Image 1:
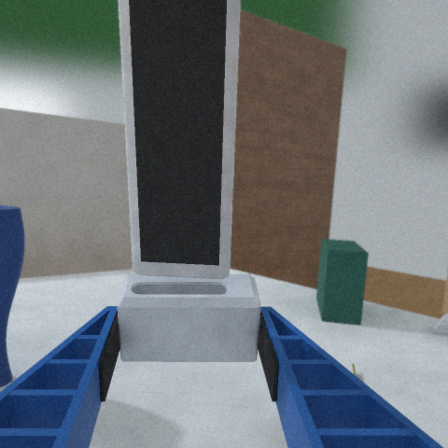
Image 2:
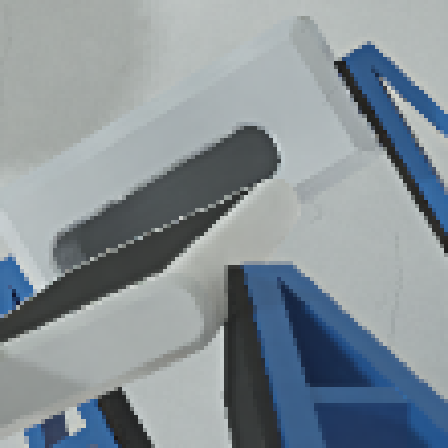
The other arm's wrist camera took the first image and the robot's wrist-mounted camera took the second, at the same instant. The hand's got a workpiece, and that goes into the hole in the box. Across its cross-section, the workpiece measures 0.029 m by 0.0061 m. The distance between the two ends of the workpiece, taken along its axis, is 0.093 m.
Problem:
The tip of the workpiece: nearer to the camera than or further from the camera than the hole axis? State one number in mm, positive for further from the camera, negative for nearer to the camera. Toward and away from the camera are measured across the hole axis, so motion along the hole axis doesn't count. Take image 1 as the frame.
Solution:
-4.8
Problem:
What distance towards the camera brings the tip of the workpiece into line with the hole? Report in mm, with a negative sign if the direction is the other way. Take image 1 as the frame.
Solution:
-4.8
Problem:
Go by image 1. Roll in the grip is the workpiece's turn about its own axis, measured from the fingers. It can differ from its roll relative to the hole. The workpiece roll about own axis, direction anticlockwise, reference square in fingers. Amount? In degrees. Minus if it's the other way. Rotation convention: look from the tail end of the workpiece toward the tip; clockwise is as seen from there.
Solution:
24.7
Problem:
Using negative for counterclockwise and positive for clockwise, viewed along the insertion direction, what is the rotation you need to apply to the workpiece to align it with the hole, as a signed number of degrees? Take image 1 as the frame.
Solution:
-6.0°
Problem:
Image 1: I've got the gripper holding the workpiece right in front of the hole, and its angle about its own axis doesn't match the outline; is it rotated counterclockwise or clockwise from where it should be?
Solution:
It's rotated 6.0° clockwise from where it should be.
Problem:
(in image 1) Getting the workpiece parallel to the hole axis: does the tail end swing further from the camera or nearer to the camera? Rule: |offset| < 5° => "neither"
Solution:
neither
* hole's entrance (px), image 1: (180, 288)
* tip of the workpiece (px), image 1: (181, 273)
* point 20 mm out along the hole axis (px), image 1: (179, 229)
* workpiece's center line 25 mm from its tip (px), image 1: (180, 194)
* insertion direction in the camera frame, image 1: [-0.01, 0.90, 0.44]
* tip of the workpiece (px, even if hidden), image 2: (181, 247)
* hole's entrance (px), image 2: (165, 207)
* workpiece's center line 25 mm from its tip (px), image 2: (152, 272)
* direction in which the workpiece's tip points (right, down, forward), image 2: [0.16, -0.03, 0.99]
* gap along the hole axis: 7.7 mm
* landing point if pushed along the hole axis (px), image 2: (189, 240)
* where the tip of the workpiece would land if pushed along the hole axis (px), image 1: (181, 295)
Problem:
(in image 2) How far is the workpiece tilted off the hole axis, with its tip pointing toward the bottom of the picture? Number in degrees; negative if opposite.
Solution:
0.0
